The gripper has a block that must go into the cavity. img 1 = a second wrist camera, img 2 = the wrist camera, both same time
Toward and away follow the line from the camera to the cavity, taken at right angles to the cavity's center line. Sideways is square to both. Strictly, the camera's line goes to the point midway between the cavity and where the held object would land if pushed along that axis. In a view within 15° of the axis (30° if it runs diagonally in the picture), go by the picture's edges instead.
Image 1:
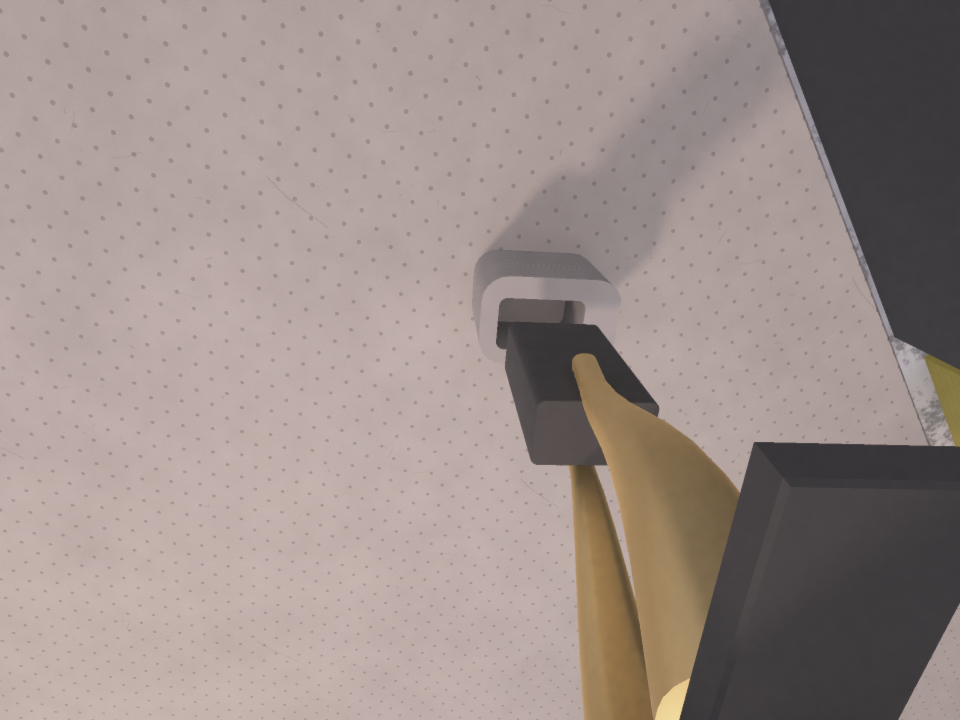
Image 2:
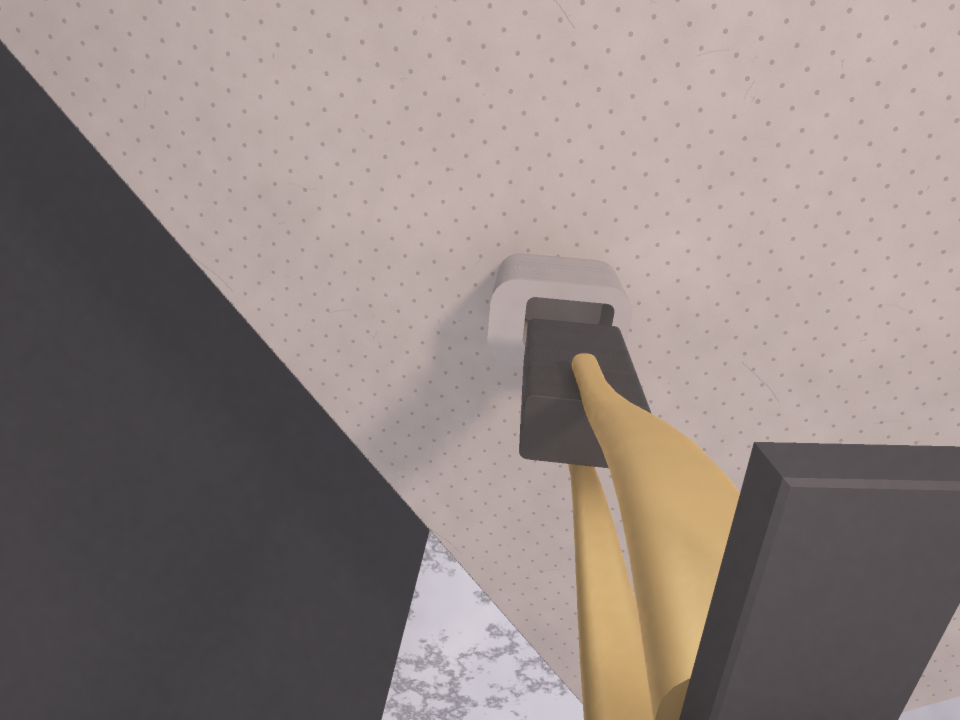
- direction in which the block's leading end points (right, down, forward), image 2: [0.09, -0.41, 0.91]
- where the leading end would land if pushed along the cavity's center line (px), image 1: x=540, y=326
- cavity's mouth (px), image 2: x=567, y=326
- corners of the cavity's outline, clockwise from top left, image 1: x=499, y=297, x=586, y=301, x=578, y=351, x=495, y=349
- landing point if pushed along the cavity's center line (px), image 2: x=567, y=325
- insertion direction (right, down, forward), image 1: [-0.08, -0.41, 0.91]
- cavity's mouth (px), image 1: x=540, y=325
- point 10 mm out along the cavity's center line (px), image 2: x=568, y=334
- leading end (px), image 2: x=571, y=348
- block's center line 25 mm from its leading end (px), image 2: x=575, y=375
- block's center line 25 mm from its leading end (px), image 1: x=565, y=376
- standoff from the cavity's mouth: 25.3 mm
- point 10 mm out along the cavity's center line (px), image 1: x=544, y=333
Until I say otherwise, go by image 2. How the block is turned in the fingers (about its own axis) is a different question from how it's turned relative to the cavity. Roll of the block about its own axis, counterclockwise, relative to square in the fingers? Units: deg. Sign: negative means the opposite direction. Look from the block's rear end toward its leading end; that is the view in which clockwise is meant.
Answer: -3
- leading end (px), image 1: x=551, y=348
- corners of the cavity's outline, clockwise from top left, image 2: x=527, y=296, x=615, y=304, x=606, y=355, x=521, y=347
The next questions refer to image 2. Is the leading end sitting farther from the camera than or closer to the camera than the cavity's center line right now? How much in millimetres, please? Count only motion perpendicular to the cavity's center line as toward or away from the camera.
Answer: 0.3 mm closer
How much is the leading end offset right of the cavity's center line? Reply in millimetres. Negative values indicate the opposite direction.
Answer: 0.1
